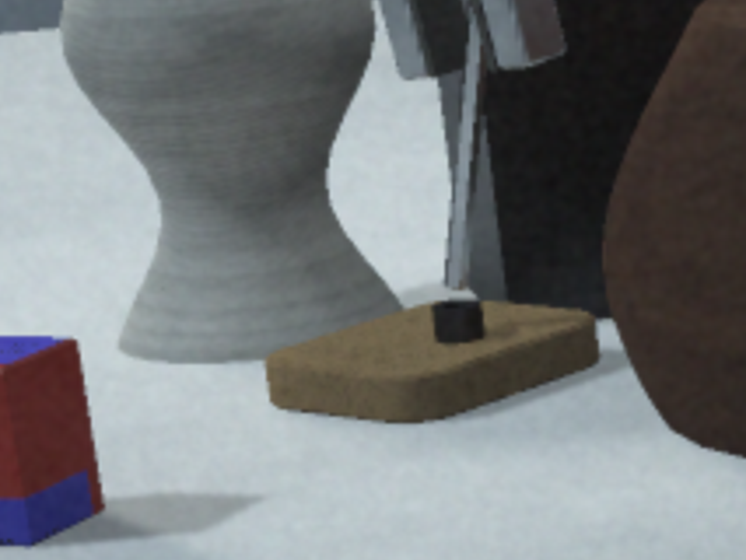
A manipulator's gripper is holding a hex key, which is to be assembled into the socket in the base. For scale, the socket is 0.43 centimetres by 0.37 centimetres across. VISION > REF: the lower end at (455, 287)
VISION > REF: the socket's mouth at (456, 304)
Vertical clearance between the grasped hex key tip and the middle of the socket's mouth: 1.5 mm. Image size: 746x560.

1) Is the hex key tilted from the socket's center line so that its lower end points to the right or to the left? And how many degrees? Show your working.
Lower end at (455, 287)
30 mm back along its center line: (471, 103)
If it were straight, that would be at (430, 101)
The difference has a component of 39.7 px to the right
At about 6.53 px/mm, that's 39.7 / 6.53 = 6.1 mm
Its rear end leans asin(6.1 / 30) = 12° that way, so its lower end points to the left
Answer: 12° left
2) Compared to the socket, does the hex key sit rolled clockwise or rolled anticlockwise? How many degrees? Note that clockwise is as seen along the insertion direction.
Hard to tell from this view: somewhere between 35° clockwise and 33° anticlockwise. I'd look again from closer, or from another side.
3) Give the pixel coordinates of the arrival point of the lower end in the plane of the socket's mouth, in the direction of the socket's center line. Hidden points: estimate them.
(456, 296)
